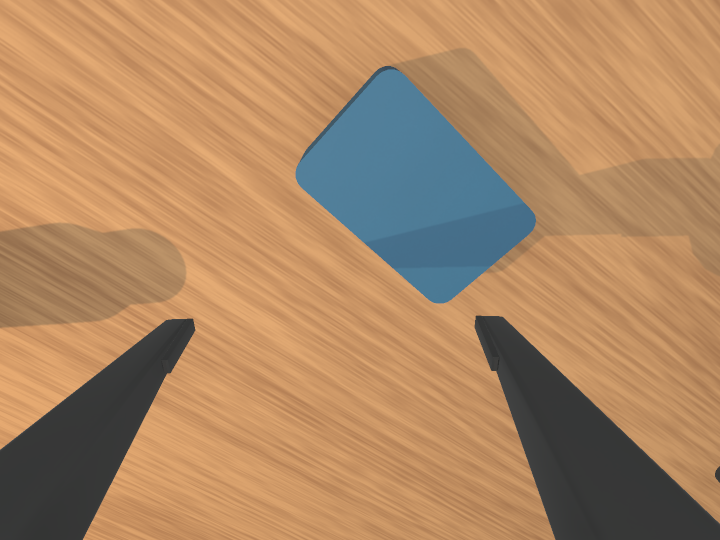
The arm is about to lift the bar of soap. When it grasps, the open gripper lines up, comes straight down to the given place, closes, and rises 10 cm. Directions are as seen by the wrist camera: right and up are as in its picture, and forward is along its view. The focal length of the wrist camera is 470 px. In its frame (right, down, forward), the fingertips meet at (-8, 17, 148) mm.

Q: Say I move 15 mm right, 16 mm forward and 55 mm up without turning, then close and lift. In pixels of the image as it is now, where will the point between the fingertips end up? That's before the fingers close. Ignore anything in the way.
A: (380, 159)

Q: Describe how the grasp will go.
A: It slips out as the fingers close.

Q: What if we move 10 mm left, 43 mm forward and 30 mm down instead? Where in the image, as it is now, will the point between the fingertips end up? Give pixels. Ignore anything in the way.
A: (314, 384)

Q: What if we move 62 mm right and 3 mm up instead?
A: (533, 314)
